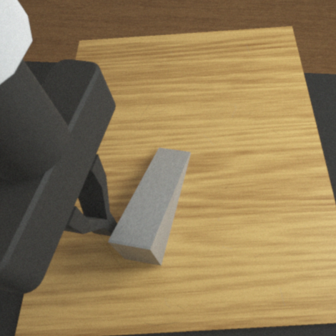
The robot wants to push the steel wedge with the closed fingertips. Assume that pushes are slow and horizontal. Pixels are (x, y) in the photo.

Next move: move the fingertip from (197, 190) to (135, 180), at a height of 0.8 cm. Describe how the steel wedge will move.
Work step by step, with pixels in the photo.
In the photo, it goes mostly left.
The center of mass is at (152, 211). Projected to the push's height, it's at (153, 215).
The push's line passes above the center of mass.
Pushing left, above the center of mass, turns it counterclockwise.
Answer: It slides, and turns counterclockwise by about 50° (seen from above).
